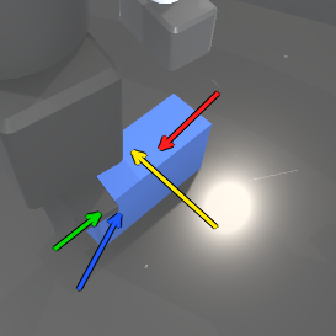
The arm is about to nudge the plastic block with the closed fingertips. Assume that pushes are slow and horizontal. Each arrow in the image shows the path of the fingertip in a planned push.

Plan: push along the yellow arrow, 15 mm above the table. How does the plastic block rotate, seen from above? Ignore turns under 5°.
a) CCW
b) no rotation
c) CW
a
